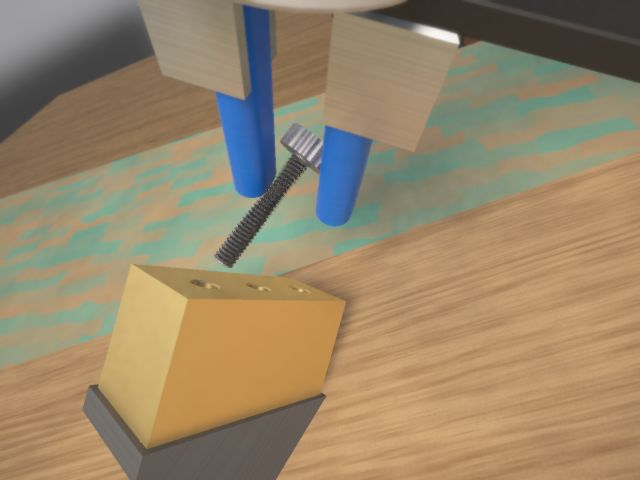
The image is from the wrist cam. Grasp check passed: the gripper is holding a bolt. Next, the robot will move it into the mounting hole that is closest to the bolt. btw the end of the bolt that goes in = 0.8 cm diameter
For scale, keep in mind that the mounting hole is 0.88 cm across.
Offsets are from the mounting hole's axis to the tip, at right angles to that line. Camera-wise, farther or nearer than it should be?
Farther
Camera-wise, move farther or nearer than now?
Nearer
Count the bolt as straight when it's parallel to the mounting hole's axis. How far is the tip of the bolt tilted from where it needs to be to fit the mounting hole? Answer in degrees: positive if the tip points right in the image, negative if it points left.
-21°
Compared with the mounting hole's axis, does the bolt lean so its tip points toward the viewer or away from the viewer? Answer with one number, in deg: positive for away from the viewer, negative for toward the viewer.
+6
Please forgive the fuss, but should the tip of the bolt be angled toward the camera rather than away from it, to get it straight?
Yes
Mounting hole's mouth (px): (205, 284)
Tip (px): (222, 261)
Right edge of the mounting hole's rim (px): (218, 287)
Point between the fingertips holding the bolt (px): (295, 191)
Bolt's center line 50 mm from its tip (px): (309, 148)
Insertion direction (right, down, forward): [-0.27, 0.96, 0.01]
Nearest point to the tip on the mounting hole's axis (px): (211, 262)
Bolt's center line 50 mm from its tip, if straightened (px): (260, 124)
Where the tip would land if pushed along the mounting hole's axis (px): (216, 282)
